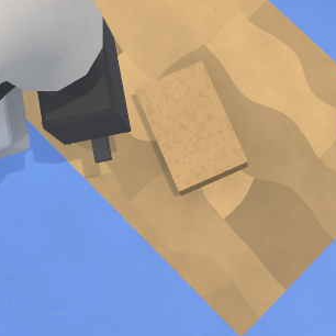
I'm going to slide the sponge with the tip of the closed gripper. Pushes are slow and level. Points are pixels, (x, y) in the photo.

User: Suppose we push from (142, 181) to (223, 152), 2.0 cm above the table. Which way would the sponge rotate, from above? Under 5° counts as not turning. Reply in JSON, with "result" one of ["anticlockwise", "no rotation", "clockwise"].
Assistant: {"result": "anticlockwise"}
